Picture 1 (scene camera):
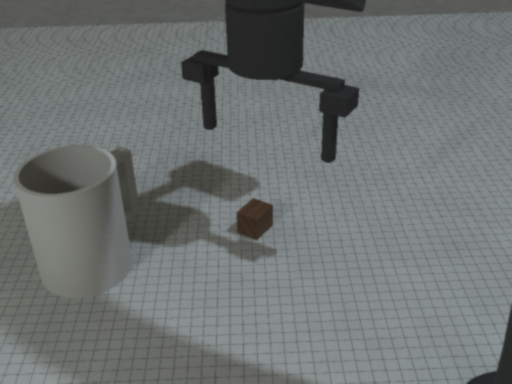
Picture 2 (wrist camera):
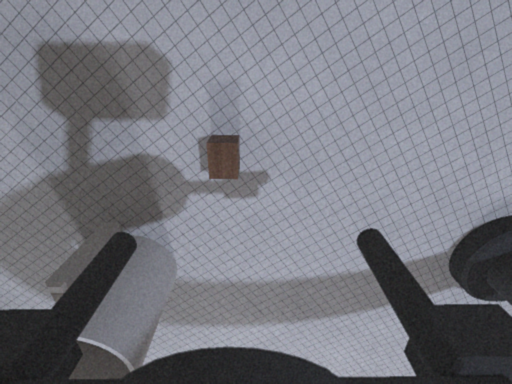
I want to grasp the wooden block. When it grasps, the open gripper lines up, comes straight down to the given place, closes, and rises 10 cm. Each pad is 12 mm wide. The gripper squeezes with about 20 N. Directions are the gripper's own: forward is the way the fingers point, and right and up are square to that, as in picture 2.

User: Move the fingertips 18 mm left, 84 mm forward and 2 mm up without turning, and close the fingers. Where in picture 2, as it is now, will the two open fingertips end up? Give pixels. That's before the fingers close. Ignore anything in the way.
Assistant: (160, 168) and (291, 166)

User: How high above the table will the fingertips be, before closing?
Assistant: 14 mm

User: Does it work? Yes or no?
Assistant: Yes

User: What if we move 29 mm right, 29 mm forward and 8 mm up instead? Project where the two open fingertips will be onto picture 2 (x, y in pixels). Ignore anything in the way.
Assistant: (211, 194) and (392, 191)

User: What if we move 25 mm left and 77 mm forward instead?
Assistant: (148, 174) and (283, 172)

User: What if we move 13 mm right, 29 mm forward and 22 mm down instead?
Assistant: (188, 240) and (353, 237)

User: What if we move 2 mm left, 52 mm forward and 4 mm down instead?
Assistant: (169, 194) and (322, 192)
